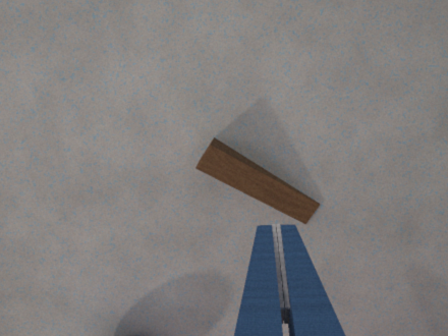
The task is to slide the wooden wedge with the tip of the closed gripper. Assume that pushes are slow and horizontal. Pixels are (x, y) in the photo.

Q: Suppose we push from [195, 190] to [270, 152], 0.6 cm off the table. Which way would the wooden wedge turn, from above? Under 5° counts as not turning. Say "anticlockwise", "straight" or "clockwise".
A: clockwise
